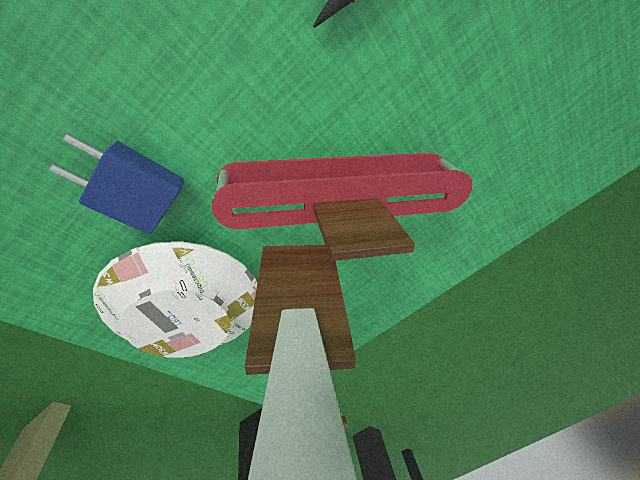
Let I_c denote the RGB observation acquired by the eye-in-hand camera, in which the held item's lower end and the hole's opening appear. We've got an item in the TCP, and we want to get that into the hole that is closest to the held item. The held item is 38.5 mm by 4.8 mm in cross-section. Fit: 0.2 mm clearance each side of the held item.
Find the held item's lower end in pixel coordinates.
[297, 248]
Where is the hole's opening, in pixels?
[269, 210]
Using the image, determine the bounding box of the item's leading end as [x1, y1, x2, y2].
[263, 244, 332, 253]
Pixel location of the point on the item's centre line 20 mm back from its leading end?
[298, 270]
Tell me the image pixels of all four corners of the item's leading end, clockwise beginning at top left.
[263, 246], [332, 244], [331, 251], [263, 253]
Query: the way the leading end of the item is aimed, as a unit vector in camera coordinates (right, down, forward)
[-0.08, -0.53, 0.85]
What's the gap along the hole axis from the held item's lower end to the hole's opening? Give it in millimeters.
8.9 mm
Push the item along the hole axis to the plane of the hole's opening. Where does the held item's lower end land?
[295, 239]
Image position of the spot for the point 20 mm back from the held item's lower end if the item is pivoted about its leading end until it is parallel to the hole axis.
[303, 272]
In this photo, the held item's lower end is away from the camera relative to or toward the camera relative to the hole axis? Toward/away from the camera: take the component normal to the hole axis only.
Away
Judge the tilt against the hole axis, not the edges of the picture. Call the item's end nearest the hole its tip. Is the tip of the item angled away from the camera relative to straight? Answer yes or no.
yes
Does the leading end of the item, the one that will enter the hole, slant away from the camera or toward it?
away
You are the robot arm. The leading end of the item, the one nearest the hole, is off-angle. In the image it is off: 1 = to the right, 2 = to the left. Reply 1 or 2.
1
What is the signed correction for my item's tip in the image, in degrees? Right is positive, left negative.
-6°
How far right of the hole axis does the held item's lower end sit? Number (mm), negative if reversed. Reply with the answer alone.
11.9
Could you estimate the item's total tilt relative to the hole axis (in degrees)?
8
